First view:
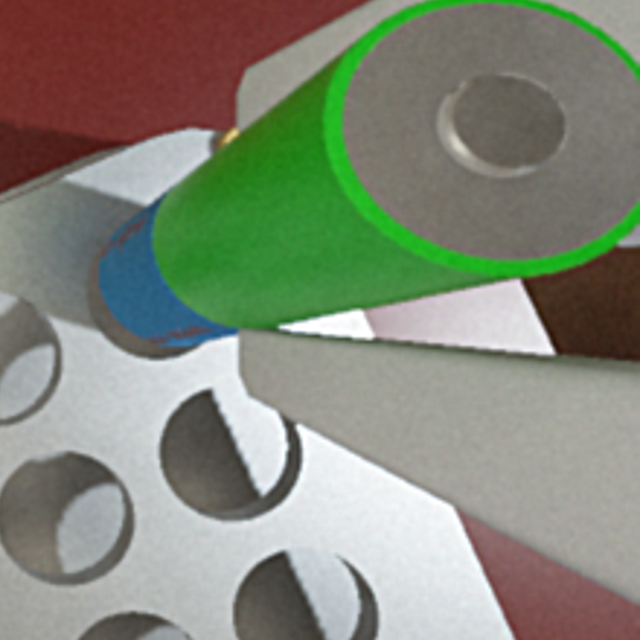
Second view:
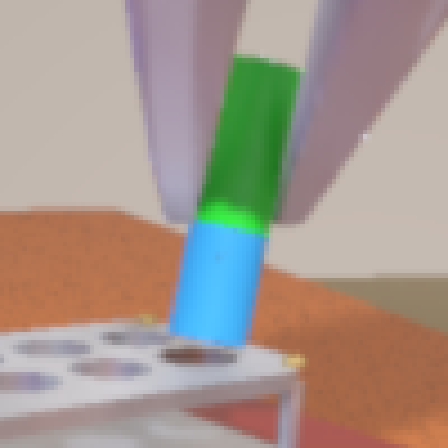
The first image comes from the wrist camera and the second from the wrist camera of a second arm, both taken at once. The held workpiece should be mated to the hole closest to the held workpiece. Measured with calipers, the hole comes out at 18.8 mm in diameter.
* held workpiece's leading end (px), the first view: [171, 277]
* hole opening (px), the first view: [157, 292]
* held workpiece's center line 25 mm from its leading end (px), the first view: [243, 244]
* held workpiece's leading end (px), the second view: [206, 341]
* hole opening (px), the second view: [196, 356]
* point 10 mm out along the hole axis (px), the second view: [198, 313]
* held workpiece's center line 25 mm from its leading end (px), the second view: [228, 233]
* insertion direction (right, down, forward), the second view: [-0.07, 0.96, 0.28]
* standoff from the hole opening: 4 mm
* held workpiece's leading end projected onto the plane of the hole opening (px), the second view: [206, 356]
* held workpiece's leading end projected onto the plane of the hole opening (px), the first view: [159, 276]
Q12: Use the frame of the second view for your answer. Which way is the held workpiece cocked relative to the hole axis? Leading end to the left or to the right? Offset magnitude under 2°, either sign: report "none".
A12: left
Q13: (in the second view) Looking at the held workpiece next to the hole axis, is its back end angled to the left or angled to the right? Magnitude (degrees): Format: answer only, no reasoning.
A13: 9° right
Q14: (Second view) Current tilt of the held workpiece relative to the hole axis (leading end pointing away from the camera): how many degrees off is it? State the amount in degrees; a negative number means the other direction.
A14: -9
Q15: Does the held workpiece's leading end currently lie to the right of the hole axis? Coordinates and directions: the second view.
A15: yes
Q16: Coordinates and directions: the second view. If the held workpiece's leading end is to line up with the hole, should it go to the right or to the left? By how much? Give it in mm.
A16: 2 mm left
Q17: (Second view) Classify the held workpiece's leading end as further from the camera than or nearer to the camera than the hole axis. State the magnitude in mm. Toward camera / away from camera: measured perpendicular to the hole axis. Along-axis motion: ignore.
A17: 0 mm
